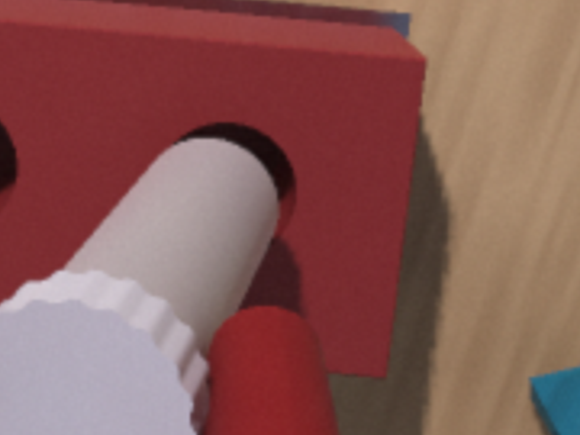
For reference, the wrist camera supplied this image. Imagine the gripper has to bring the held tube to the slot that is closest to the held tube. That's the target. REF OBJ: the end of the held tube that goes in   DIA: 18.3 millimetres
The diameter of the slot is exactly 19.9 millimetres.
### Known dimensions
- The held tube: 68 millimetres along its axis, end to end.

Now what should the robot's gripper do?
Tilt the held tube's tail end 12.3° right and 2.6° toward the top of the picture, pivoting on its leading end. Shift the held tube 2.4 mm right and 1.1 mm toward the bottom of the picture. Then slide it straight in.
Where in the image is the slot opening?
[225, 192]
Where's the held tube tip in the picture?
[210, 203]
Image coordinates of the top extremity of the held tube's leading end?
[210, 143]
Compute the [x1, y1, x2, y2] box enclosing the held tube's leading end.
[149, 143, 272, 263]
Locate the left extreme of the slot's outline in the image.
[153, 191]
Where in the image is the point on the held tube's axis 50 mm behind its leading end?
[119, 344]
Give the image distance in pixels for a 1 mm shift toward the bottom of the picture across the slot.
7.0
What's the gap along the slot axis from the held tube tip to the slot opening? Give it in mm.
Can't tell exactly when looking along the axis: about 0 to 18 mm. A look from the side would help.
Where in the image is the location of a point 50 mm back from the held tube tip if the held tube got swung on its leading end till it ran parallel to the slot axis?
[225, 328]
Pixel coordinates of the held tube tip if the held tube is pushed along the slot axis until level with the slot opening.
[207, 184]
